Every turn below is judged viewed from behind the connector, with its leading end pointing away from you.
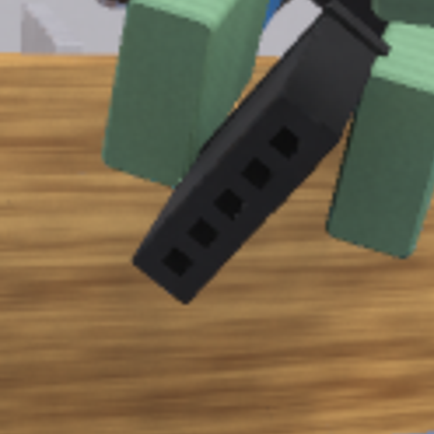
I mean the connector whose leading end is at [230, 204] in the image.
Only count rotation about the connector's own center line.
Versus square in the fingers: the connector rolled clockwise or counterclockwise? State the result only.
Counterclockwise
